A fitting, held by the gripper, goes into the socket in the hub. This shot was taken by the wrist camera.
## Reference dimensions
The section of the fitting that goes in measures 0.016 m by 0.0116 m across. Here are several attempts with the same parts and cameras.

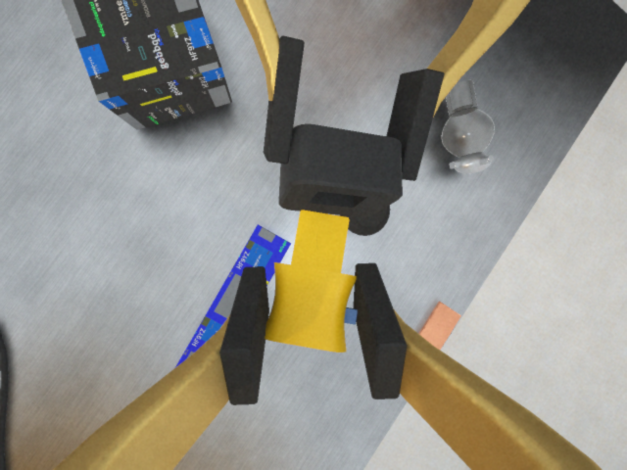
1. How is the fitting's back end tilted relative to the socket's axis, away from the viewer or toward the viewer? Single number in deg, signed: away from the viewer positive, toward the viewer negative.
4
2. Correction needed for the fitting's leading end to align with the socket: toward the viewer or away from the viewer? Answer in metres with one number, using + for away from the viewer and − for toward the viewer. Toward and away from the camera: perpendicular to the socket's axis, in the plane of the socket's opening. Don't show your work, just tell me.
0.0014
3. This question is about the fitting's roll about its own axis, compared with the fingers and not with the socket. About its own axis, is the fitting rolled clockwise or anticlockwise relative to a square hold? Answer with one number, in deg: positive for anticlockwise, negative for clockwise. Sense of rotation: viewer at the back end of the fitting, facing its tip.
1
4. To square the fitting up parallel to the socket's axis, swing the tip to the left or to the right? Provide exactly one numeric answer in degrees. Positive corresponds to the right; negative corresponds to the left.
-8
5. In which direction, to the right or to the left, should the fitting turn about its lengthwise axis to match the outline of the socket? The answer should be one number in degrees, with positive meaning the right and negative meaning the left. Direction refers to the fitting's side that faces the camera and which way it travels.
14
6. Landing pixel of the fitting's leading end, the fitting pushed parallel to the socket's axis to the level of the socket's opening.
[324, 198]

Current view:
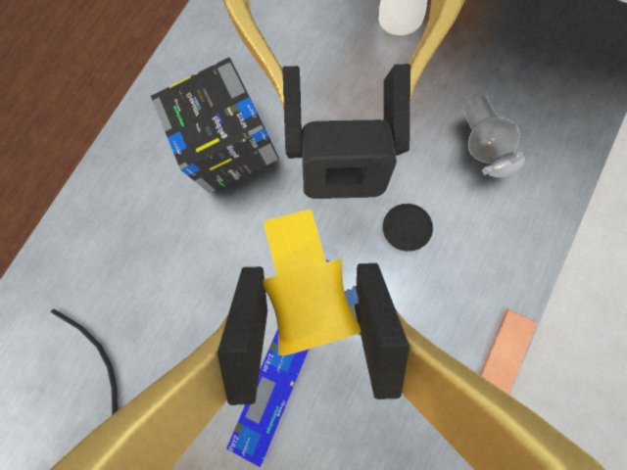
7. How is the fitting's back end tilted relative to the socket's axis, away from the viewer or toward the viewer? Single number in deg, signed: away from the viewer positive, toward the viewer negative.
17
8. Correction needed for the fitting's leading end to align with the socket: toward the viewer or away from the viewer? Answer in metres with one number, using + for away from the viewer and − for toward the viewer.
0.0203
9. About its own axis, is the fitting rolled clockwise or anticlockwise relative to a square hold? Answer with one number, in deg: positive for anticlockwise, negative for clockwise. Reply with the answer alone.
-2
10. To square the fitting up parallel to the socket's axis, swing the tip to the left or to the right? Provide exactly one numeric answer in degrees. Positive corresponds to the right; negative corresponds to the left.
13
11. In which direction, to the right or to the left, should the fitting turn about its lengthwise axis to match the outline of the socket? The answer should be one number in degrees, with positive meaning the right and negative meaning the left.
0
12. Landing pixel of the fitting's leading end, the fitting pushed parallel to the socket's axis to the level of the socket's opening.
[287, 148]

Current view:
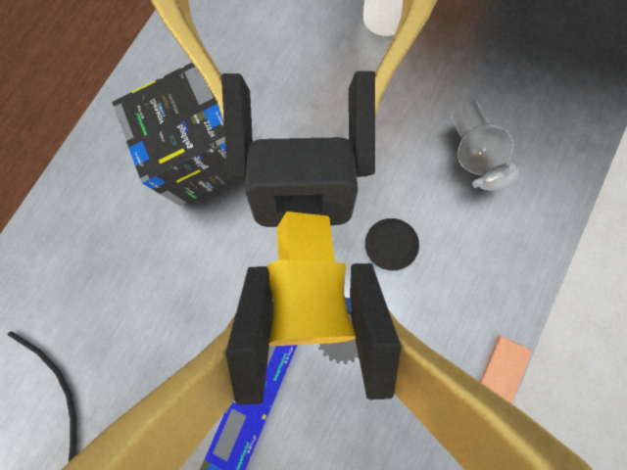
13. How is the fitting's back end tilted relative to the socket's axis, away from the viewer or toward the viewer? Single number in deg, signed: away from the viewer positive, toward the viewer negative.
0
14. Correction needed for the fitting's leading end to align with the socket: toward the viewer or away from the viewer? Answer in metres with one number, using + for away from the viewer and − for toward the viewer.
-0.0017
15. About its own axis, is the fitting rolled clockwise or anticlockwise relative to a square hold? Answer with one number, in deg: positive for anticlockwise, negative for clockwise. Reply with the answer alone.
-21
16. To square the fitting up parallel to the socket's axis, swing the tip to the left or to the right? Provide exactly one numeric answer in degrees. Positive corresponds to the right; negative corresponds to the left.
3
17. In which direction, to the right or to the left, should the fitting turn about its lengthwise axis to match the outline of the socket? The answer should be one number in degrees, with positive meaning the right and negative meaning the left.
-21
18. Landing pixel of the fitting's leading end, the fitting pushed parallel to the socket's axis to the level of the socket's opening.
[302, 206]

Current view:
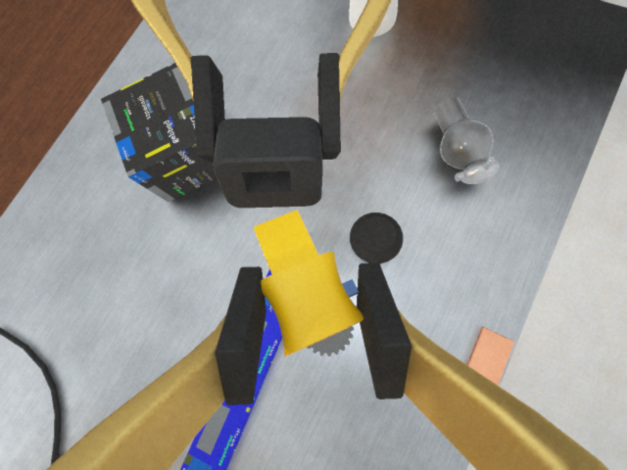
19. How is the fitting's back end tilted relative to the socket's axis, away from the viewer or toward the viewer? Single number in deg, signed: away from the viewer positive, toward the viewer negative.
4
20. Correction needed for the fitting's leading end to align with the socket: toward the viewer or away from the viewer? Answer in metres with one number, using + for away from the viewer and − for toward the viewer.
-0.0003
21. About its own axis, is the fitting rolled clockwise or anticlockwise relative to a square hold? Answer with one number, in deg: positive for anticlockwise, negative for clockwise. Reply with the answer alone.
-1
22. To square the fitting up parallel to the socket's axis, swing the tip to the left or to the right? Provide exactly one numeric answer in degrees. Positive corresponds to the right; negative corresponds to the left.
22
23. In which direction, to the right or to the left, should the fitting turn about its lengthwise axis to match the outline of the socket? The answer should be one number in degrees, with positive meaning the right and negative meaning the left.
0
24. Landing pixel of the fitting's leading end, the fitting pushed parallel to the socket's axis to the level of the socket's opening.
[277, 183]

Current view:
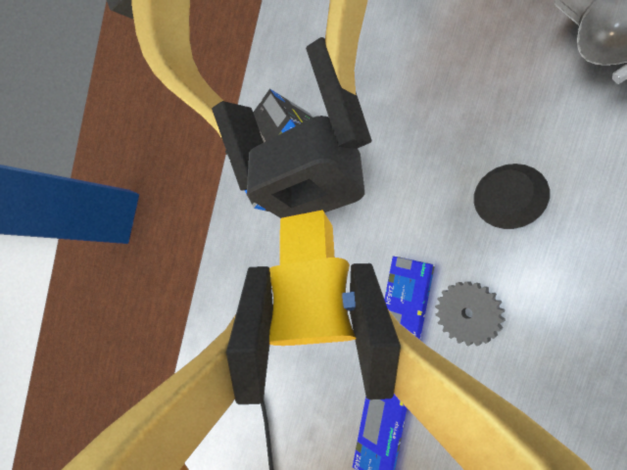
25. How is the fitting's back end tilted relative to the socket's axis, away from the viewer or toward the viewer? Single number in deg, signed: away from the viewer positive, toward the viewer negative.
0
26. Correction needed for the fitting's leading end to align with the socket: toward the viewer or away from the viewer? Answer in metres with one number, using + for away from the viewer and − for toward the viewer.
0.0002
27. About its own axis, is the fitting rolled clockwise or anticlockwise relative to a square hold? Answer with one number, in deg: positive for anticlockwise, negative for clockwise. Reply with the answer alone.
19
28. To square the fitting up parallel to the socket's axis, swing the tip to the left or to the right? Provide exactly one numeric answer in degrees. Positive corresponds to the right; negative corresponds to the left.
0
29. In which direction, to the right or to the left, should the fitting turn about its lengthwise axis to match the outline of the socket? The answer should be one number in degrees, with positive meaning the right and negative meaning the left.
-15
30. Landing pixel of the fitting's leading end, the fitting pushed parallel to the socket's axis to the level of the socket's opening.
[306, 194]

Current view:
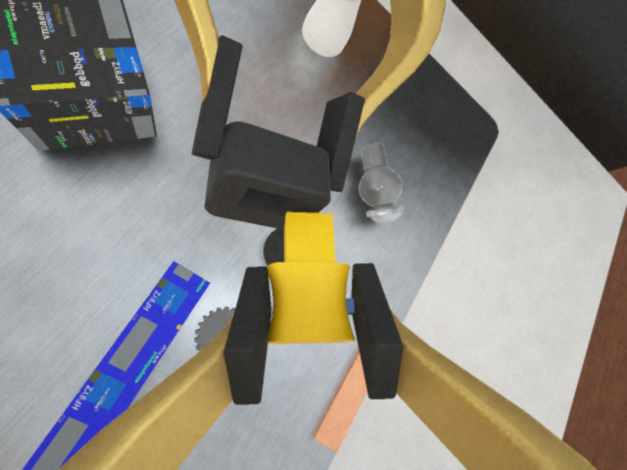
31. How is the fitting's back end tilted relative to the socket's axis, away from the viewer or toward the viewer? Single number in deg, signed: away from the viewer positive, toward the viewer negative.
3
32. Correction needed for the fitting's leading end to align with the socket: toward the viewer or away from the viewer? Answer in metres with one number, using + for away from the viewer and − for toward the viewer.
-0.0053
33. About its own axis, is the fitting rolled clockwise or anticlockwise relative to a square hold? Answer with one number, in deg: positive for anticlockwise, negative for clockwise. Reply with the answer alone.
-7
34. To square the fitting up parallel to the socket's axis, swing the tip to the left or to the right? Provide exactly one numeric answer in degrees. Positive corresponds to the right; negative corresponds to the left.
0
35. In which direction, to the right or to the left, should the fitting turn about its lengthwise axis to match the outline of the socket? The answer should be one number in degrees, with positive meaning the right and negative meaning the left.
20
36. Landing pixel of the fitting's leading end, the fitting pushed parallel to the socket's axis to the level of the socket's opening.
[307, 210]

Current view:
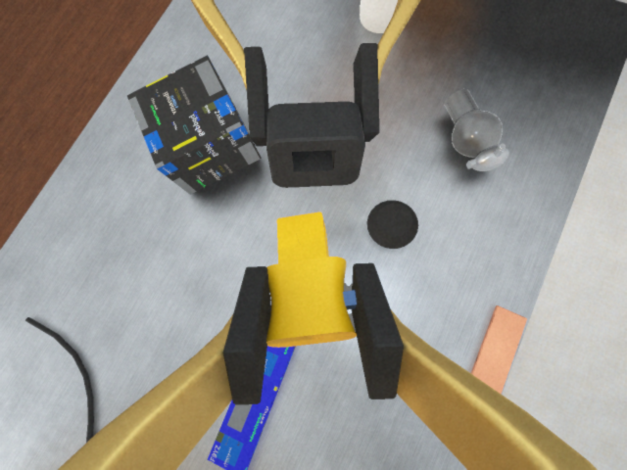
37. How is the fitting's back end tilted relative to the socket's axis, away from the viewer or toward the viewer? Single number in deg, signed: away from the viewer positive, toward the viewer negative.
-2
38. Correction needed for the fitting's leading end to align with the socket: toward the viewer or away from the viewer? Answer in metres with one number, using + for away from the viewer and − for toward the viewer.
0.0021
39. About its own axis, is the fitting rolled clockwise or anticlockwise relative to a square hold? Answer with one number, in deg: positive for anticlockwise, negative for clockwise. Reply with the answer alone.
9
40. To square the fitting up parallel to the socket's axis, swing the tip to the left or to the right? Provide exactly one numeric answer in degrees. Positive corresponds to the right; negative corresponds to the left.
1
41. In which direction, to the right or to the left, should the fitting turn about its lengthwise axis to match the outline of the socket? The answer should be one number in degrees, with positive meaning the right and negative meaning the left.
9
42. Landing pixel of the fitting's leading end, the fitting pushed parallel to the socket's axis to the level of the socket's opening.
[299, 159]

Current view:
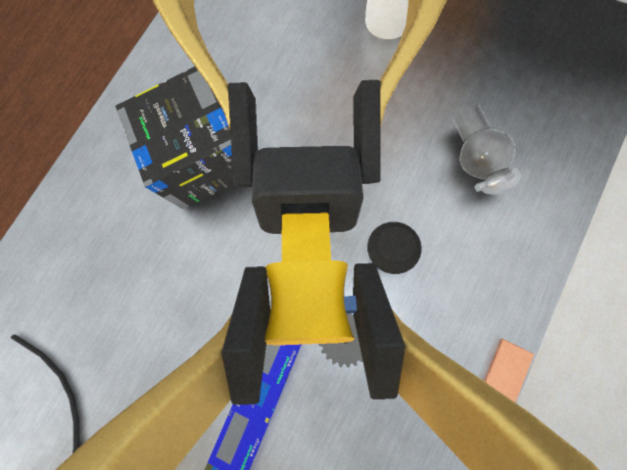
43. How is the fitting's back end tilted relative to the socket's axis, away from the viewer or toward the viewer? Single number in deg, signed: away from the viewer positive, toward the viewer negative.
0
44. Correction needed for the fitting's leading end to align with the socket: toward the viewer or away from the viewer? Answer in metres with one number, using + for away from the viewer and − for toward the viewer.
0.0000
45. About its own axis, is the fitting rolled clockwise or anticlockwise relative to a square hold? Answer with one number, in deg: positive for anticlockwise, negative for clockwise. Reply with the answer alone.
0
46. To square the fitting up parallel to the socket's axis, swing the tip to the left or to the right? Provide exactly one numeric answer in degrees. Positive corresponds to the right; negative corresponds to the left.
0
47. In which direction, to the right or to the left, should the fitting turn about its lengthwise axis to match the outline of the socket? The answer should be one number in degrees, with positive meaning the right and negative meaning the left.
0
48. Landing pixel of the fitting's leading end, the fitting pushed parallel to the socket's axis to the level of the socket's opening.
[305, 212]
